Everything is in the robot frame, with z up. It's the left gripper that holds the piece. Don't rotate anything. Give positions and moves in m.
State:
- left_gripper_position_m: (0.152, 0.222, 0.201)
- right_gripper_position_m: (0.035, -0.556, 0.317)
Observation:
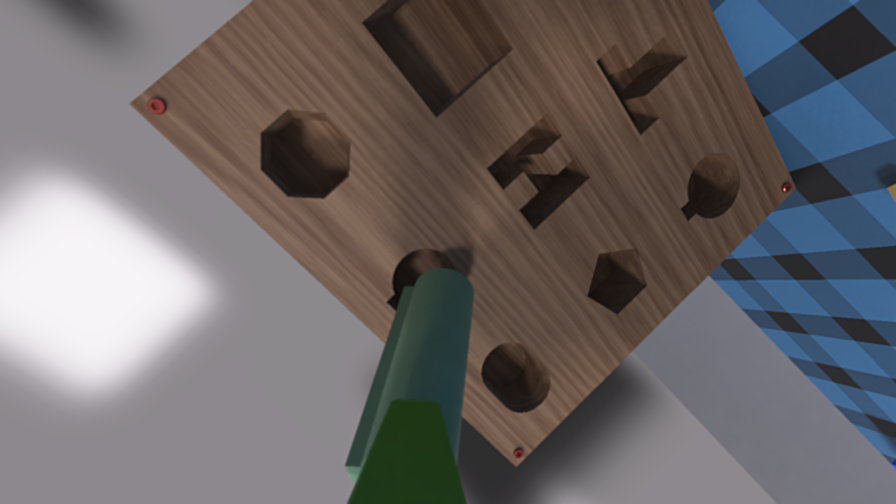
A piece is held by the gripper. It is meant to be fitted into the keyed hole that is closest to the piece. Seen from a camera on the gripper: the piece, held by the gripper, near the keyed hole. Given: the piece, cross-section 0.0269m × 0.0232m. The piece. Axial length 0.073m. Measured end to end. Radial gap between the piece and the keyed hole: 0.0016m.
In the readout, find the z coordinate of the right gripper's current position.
0.317 m
